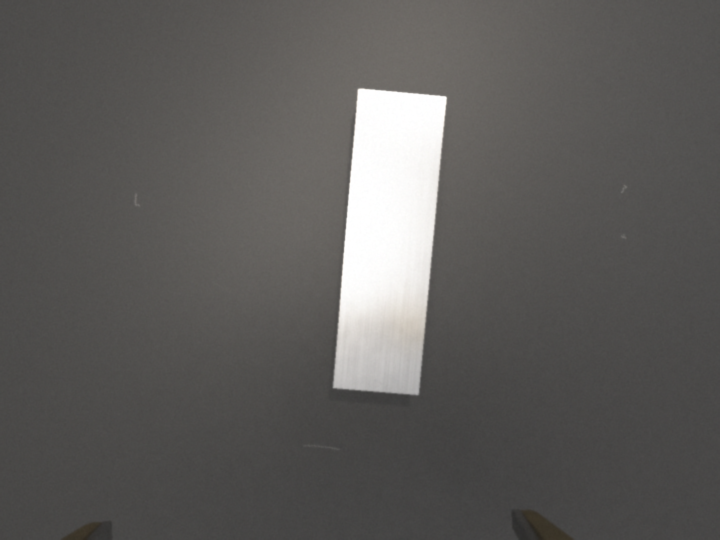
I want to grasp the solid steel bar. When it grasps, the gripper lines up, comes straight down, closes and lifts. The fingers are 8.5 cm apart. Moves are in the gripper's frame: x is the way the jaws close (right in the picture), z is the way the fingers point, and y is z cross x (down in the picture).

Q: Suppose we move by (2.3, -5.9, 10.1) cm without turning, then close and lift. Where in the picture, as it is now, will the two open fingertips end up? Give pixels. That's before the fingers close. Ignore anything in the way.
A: (285, 251) and (485, 246)

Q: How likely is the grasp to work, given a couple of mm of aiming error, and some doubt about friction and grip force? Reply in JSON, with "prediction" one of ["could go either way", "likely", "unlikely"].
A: {"prediction": "likely"}
